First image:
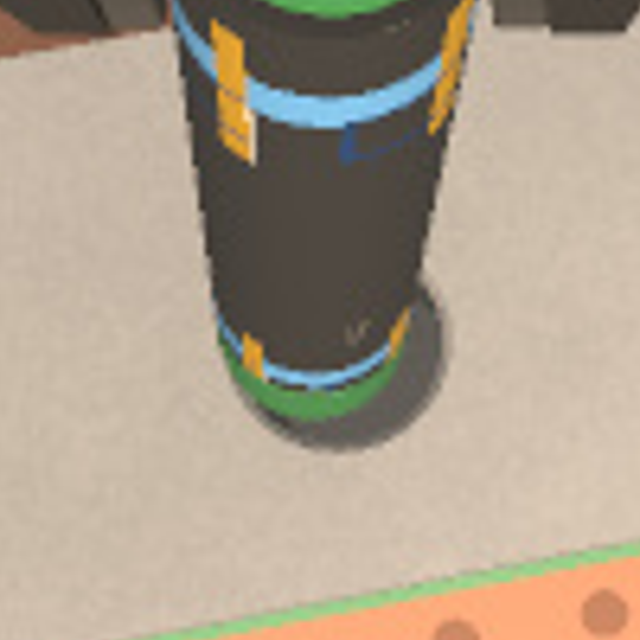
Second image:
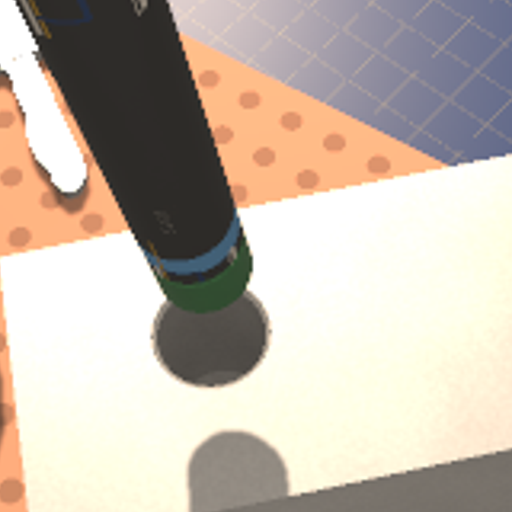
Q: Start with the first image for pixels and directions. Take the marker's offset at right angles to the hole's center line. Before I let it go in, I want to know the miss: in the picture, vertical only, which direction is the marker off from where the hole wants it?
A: Down
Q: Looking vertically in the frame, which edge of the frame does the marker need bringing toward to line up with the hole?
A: The top edge
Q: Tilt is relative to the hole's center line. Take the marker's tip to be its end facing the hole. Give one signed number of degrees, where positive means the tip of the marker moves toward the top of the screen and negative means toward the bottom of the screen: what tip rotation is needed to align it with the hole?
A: 6.0
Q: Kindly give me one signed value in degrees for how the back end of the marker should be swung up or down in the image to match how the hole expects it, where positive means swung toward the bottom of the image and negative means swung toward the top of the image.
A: +6.0°
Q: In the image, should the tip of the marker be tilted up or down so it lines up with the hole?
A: up
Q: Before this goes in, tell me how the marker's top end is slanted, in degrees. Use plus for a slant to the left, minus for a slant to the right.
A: -4.9°
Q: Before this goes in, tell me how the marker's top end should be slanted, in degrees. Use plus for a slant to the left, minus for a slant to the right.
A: +4.9°
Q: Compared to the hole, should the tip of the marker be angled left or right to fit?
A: Right.
